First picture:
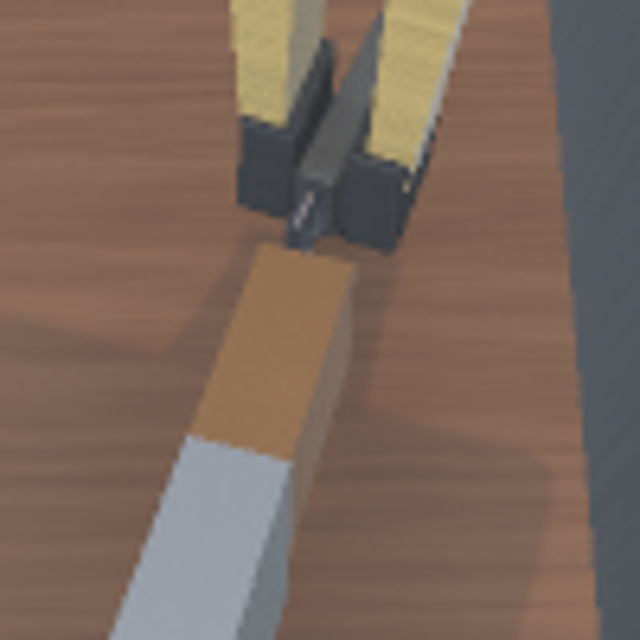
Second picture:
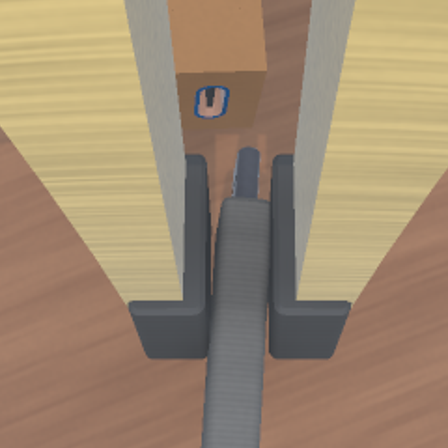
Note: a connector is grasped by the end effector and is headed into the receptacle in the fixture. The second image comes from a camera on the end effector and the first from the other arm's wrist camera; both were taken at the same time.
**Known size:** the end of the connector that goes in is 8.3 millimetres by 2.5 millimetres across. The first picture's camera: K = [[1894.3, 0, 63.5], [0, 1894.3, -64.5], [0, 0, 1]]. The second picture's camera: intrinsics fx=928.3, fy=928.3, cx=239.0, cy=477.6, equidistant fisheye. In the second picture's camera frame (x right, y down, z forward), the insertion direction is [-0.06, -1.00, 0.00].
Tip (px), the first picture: (293, 249)
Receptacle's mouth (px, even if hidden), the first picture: (306, 302)
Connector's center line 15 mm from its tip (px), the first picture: (338, 160)
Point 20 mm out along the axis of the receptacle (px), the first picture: (345, 186)
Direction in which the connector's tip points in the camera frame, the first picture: [-0.45, 0.65, -0.61]
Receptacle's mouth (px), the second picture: (211, 102)
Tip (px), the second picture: (246, 162)
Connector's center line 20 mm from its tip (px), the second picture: (236, 328)
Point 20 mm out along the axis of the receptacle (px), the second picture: (222, 267)
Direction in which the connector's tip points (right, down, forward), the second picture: [0.06, -0.99, 0.14]
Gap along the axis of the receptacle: 7.7 mm
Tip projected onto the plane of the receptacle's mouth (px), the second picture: (242, 101)
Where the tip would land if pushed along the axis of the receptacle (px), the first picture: (276, 295)
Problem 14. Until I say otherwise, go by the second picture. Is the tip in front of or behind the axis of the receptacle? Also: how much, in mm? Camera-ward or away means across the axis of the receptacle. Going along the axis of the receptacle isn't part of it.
0.3 mm behind
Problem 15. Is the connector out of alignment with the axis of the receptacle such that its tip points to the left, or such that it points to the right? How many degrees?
7° right
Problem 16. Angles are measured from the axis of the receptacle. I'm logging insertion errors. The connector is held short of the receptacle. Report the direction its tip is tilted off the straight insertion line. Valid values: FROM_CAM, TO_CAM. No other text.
FROM_CAM
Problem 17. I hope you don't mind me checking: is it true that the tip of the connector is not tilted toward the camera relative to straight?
Yes
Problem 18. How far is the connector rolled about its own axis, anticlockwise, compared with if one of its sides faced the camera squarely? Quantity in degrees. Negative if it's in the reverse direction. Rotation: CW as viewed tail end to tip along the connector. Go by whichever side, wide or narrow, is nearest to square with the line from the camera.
-4
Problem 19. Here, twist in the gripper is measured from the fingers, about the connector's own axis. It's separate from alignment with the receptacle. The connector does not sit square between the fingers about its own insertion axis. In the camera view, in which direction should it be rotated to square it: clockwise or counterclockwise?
Counterclockwise
